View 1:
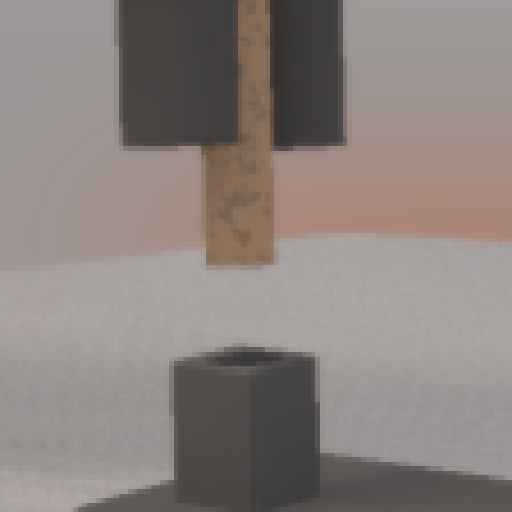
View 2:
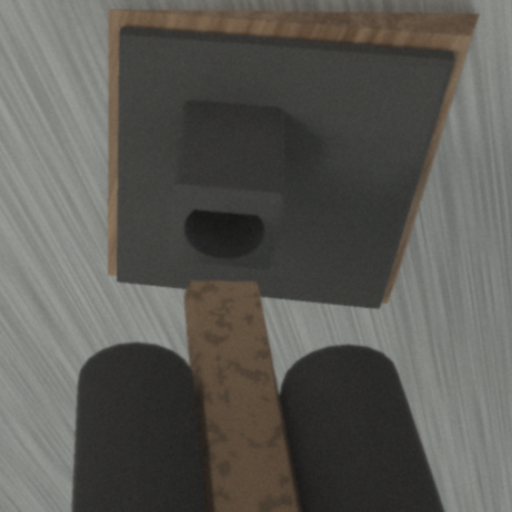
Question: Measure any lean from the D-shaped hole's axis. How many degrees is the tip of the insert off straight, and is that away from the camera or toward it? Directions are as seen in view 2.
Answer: 6°, away from the camera
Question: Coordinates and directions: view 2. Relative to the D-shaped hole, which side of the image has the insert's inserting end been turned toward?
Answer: Left
